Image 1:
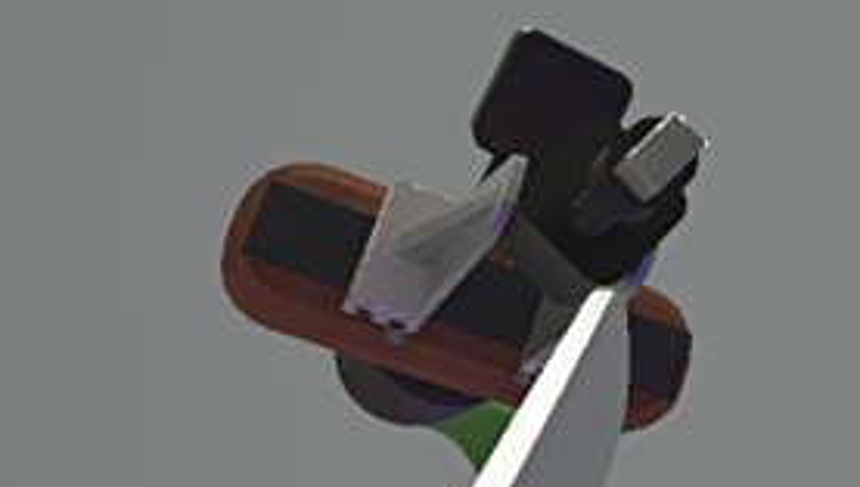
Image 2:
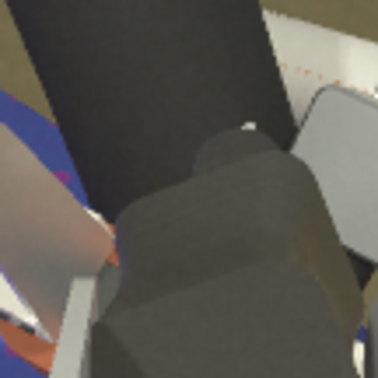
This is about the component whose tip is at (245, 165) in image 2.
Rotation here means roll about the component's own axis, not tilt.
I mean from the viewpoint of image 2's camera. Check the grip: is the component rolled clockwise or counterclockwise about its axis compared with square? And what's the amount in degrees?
26° counterclockwise

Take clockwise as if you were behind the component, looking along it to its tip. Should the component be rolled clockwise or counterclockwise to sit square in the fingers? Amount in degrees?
26° clockwise

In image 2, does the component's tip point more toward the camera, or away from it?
Away

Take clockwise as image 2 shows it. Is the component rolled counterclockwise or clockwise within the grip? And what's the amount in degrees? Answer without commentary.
26° counterclockwise

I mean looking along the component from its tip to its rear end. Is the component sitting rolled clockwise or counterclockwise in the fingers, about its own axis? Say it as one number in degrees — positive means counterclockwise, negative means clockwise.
-26
